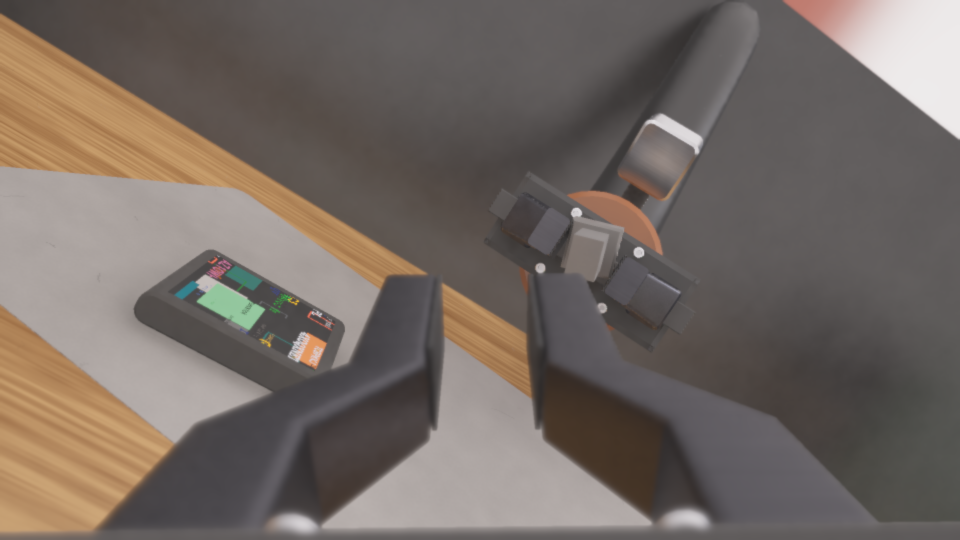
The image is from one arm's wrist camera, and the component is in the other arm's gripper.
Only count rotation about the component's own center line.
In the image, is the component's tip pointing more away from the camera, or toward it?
Toward
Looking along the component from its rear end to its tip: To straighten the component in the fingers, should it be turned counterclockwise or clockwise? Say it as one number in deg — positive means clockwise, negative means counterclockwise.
-18
